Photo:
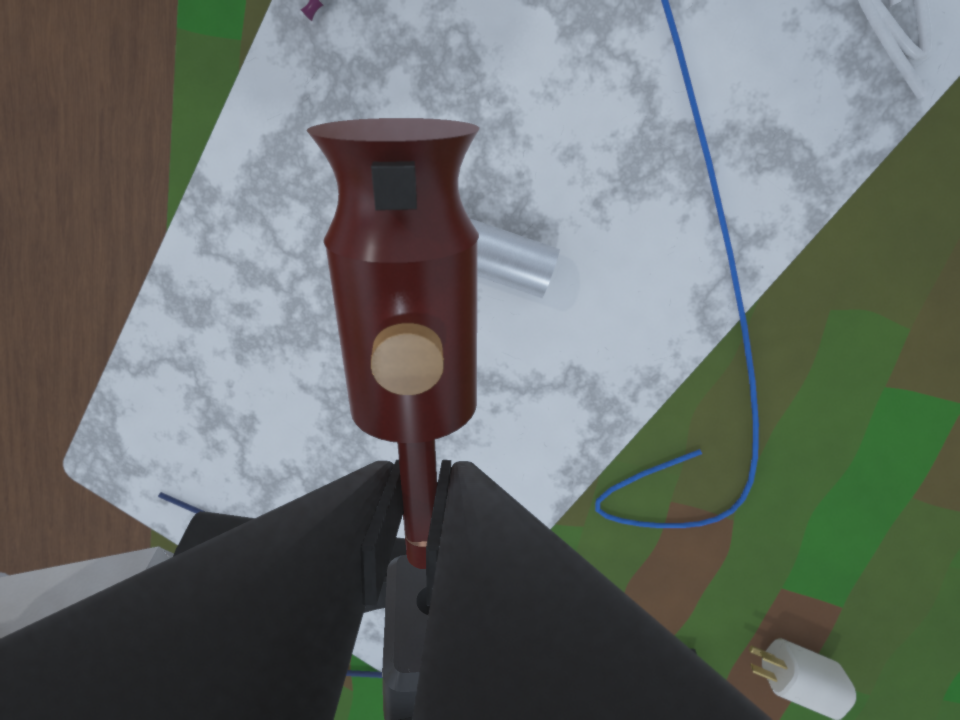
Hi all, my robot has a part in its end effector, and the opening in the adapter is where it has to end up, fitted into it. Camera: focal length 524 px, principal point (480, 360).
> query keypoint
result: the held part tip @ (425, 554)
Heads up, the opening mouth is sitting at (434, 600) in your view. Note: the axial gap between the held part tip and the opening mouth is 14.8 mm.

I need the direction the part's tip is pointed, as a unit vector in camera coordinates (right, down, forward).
[-0.01, 0.86, 0.51]
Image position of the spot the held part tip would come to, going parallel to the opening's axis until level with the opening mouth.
(424, 602)
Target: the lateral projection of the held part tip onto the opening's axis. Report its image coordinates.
(436, 552)
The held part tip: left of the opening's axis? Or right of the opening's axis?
left
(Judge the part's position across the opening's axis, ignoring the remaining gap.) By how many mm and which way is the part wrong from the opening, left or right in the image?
2.4 mm left
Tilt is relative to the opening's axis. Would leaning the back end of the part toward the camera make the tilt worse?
Yes
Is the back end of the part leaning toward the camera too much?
Yes
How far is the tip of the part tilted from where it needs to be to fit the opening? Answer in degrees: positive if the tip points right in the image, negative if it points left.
+4°
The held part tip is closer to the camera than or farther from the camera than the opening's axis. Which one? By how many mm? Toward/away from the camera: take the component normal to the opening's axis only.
closer, 0.5 mm
